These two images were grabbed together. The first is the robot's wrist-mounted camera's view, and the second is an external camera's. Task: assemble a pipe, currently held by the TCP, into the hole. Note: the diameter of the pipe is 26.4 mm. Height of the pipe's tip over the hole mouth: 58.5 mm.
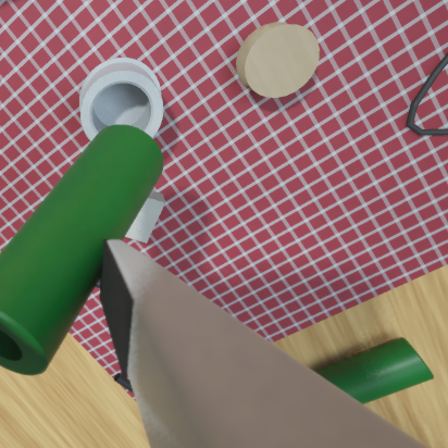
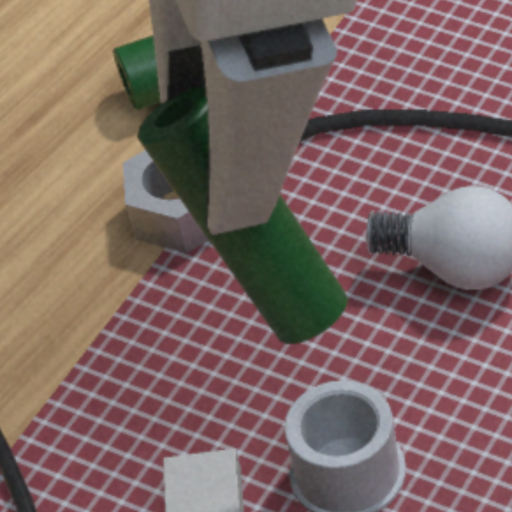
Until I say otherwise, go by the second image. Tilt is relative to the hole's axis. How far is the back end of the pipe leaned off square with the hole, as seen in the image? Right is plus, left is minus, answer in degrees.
-21°
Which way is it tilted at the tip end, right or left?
right
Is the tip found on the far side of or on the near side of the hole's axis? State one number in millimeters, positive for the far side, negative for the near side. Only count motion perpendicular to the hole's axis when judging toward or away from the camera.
0
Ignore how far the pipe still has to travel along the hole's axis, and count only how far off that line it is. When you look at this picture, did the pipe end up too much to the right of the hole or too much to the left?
left
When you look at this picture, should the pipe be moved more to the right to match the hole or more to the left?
right
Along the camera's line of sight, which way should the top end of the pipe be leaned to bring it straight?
Toward the camera
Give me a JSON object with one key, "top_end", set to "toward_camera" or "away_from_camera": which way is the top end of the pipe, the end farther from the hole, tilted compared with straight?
{"top_end": "away_from_camera"}
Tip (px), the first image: [126, 158]
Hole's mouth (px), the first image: [121, 114]
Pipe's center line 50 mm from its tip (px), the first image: [59, 254]
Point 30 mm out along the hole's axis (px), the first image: [123, 131]
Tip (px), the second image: [312, 316]
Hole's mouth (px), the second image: [338, 422]
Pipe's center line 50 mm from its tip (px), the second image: [230, 196]
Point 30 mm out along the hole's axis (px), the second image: [328, 369]
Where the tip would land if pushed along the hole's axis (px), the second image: [333, 424]
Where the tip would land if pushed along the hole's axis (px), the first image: [121, 118]
